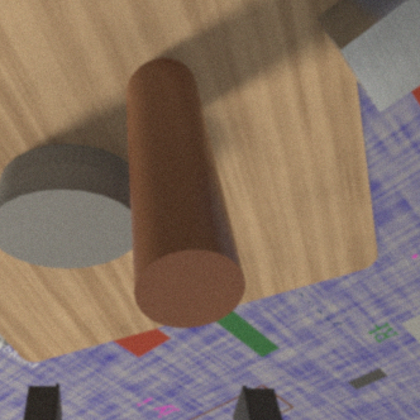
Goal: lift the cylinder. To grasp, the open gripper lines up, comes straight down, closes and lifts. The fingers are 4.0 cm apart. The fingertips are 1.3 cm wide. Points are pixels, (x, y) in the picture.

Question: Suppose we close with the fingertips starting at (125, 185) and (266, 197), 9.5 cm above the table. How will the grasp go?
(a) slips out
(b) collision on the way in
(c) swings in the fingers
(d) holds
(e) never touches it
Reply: a
